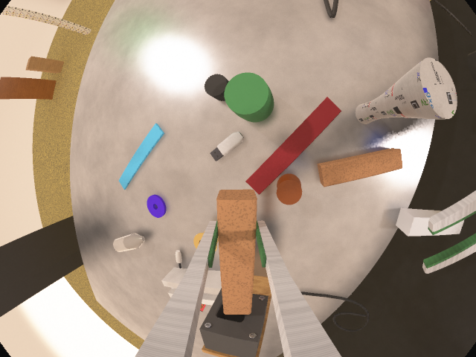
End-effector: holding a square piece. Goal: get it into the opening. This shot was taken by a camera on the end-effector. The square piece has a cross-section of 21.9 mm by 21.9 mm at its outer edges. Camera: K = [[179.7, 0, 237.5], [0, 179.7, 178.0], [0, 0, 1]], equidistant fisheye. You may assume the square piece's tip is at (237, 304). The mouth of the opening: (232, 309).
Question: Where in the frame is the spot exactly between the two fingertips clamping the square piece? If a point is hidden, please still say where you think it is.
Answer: (236, 224)
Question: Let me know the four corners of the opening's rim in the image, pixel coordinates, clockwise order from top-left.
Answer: (224, 297), (249, 302), (242, 322), (215, 316)
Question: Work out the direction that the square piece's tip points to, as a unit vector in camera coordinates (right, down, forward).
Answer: [0.00, 0.98, 0.19]
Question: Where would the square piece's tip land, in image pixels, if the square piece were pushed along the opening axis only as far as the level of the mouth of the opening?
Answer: (237, 312)
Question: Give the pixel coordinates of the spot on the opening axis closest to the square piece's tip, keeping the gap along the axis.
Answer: (232, 301)
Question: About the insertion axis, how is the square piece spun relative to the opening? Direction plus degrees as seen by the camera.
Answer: CCW 16°
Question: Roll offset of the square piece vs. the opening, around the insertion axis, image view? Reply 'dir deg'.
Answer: ccw 16
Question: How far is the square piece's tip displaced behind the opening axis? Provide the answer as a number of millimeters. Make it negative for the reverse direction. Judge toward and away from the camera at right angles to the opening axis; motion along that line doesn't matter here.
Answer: -4.0
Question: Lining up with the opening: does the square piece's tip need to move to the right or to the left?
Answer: Left
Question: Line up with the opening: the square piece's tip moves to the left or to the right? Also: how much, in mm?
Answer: Left, 4.0 mm
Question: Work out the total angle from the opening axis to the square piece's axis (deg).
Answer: 0°
